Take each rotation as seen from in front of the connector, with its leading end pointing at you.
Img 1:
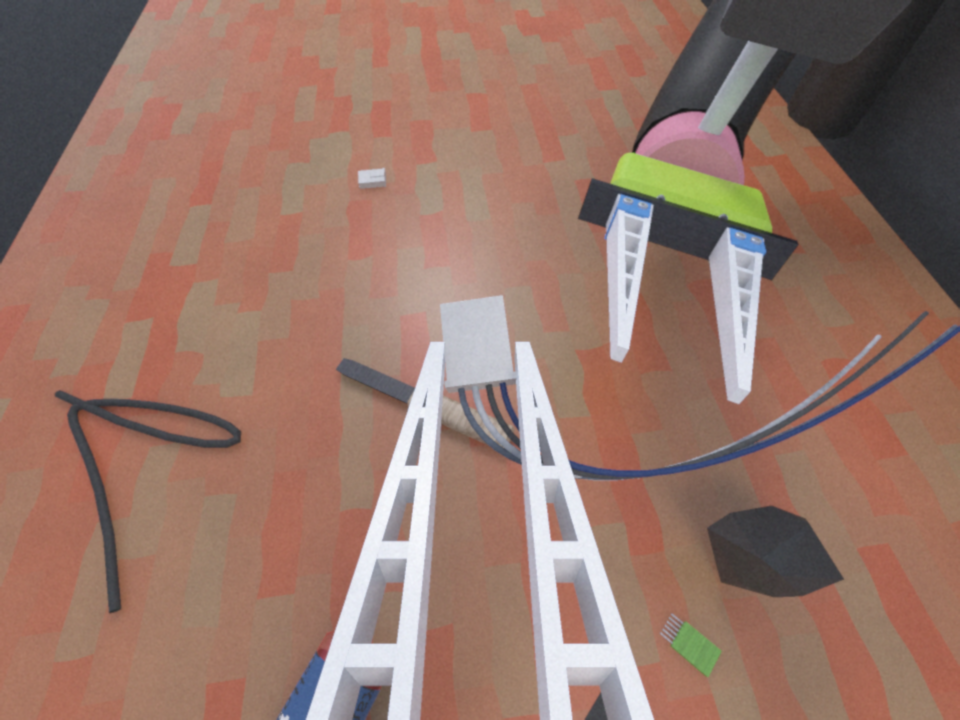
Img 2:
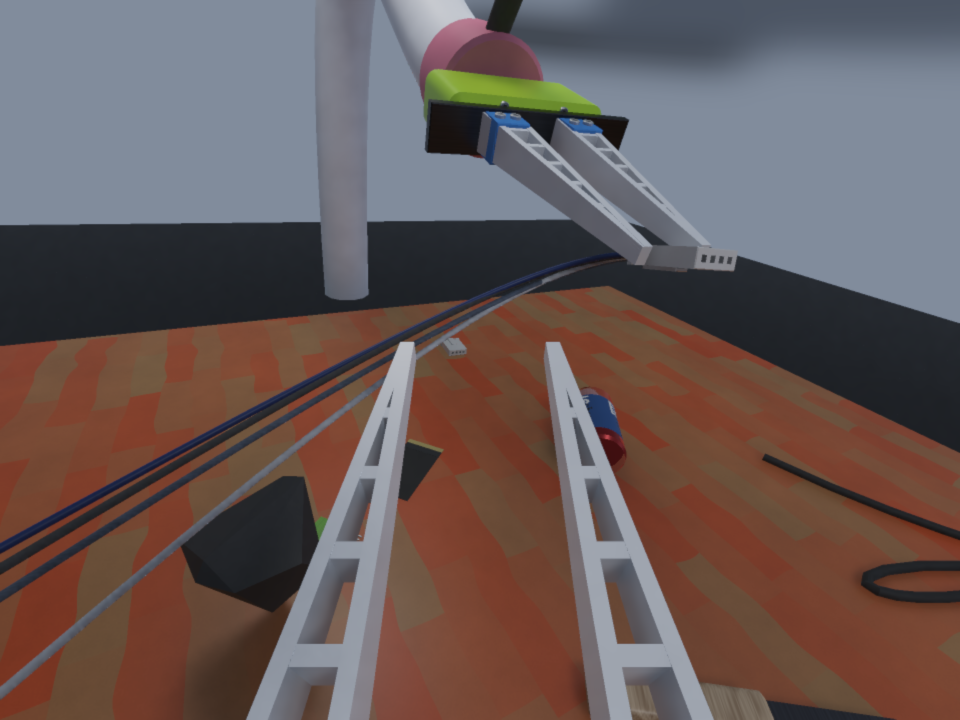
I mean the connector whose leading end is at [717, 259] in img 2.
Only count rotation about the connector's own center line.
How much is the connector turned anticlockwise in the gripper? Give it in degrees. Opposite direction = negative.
-5
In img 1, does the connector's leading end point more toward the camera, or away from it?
away
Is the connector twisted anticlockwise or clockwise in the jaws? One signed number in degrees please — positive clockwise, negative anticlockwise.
5
